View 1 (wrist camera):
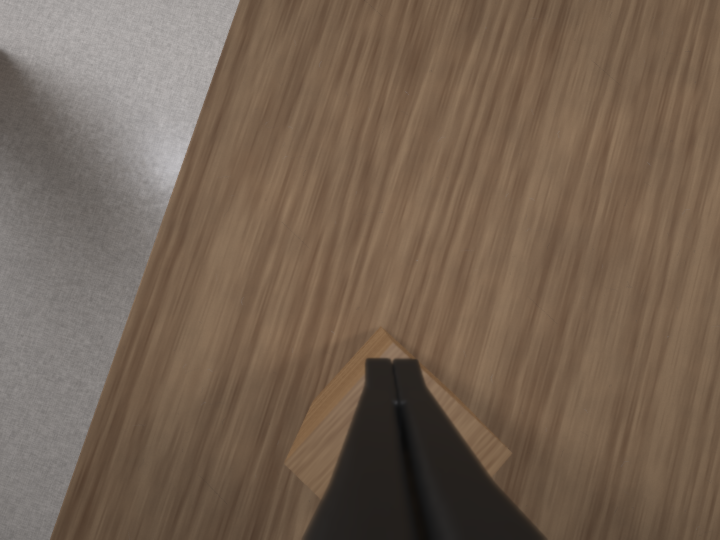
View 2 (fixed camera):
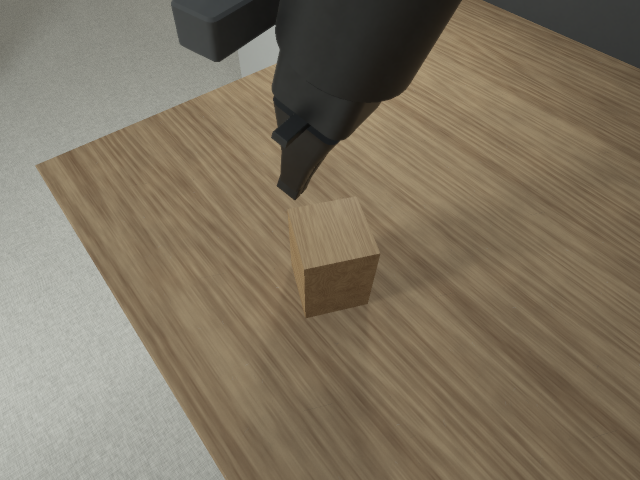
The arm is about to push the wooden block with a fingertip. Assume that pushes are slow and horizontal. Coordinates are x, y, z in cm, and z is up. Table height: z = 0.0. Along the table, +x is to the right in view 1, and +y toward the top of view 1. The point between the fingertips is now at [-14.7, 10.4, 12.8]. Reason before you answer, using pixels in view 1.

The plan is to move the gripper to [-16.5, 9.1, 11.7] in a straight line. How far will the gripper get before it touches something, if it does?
Path of the gripper's tip: [390, 386] to [335, 418]
Height above the table: 12.8 cm to 11.7 cm
Nothing is in the way.
Answer: All the way
